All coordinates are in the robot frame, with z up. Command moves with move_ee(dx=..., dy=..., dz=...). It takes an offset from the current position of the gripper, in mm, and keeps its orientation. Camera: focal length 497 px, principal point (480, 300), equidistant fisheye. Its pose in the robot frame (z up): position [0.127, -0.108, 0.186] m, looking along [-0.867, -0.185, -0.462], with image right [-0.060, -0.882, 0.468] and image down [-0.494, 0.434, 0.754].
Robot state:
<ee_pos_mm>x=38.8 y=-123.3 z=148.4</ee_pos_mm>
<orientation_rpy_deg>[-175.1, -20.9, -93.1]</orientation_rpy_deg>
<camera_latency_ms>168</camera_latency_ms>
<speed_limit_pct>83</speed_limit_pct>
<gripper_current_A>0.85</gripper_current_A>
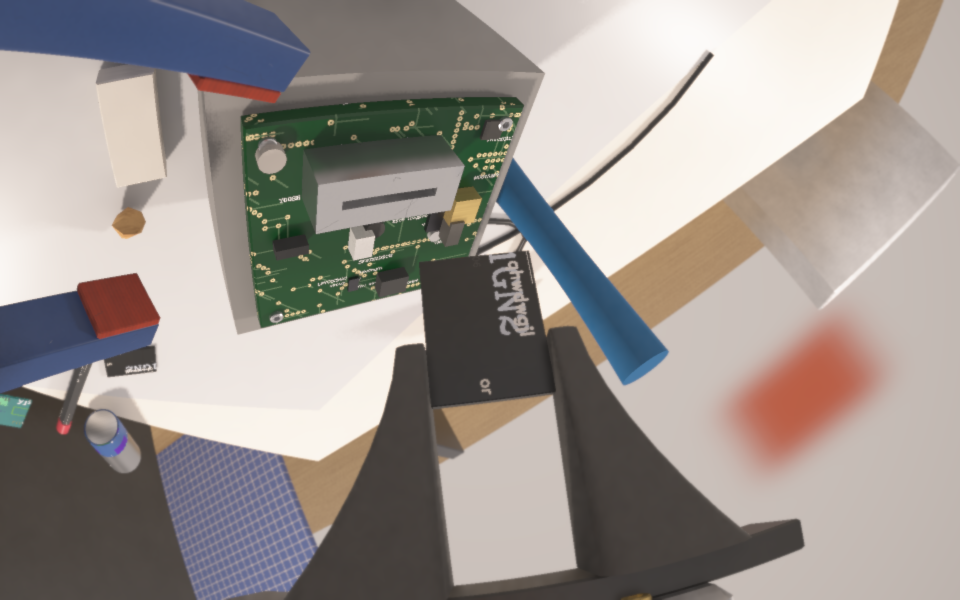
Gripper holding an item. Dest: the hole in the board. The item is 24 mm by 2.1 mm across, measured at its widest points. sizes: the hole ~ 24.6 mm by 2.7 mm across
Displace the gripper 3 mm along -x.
move_ee(dx=-3.0, dy=0.0, dz=0.0)
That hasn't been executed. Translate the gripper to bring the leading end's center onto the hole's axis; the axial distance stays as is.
move_ee(dx=1.6, dy=9.6, dz=0.0)
